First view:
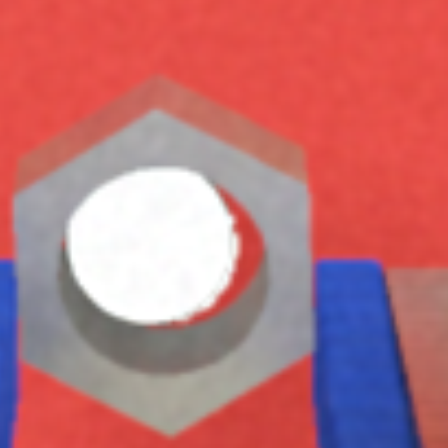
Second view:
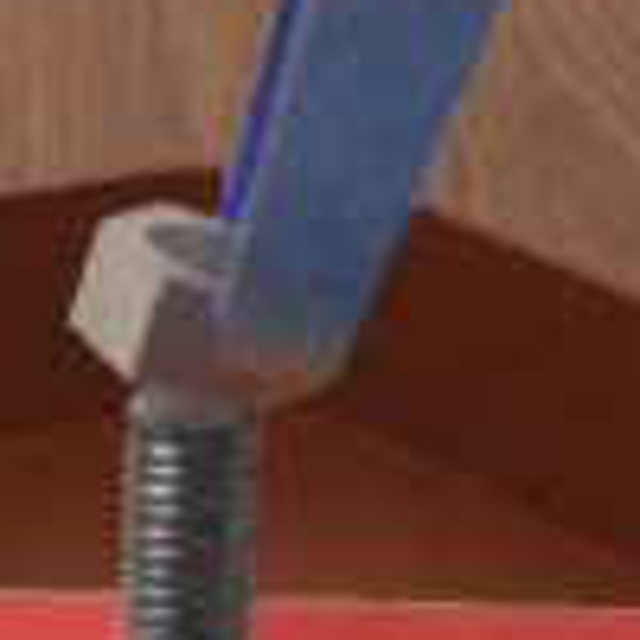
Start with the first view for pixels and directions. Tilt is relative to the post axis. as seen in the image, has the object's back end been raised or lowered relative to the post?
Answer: it's been lowered.
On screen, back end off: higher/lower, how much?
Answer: Lower, 15.8°
